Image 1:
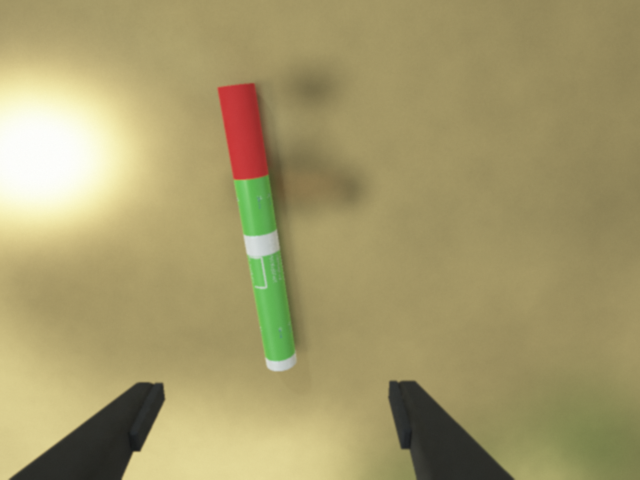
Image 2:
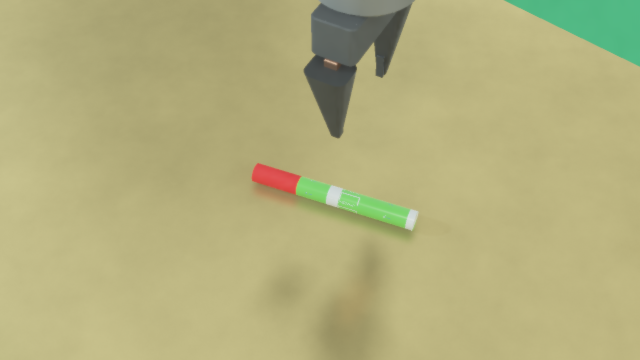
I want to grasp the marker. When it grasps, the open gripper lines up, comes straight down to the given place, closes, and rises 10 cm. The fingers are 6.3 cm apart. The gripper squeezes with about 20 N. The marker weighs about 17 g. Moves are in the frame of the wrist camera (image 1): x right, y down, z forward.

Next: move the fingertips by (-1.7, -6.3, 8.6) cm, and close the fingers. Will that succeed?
Yes

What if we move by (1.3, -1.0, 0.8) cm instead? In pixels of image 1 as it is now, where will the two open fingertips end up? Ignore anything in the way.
(218, 348) and (427, 347)

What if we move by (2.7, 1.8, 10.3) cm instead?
(287, 358) and (410, 357)
